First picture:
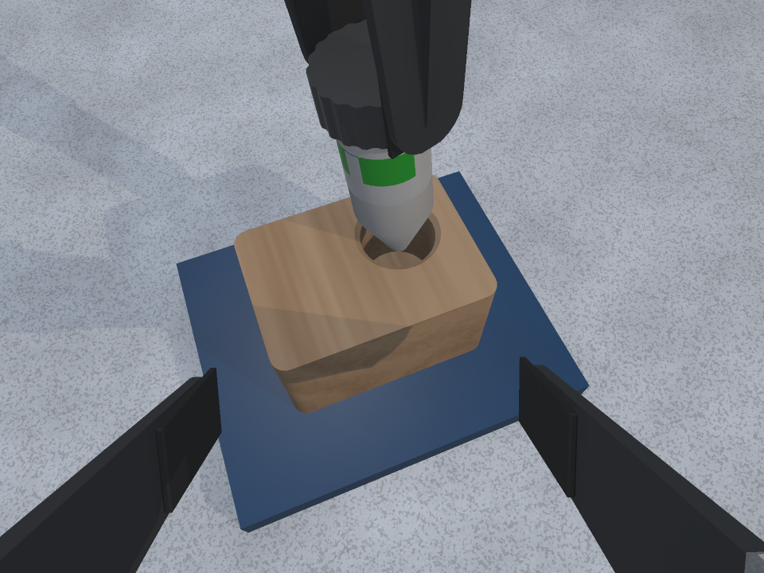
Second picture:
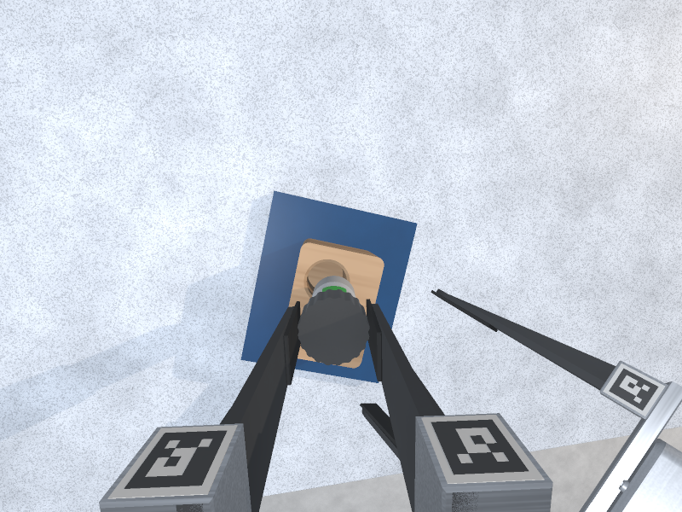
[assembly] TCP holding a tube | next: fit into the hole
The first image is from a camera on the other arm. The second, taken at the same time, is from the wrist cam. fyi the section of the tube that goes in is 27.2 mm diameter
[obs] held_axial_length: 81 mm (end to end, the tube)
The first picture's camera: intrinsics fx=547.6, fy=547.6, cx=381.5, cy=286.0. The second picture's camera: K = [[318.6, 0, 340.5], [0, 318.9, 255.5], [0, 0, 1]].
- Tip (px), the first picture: [398, 243]
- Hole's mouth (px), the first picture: [397, 232]
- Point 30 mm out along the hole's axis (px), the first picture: [397, 181]
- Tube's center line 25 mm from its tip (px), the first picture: [392, 201]
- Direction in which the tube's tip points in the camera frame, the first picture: [0.11, 0.50, 0.86]
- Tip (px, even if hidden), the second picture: [333, 286]
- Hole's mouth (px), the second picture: [326, 282]
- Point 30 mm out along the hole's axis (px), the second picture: [328, 291]
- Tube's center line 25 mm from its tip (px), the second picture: [333, 296]
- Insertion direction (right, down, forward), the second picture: [-0.08, -0.12, 0.99]
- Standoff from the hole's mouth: 0.7 mm
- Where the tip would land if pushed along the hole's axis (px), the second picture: [333, 285]
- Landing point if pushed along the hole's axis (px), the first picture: [398, 244]
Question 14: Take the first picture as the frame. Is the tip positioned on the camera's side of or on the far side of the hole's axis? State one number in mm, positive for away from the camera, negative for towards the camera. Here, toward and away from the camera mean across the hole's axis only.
-5.7
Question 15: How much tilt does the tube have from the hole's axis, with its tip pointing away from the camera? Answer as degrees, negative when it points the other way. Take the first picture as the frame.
-1
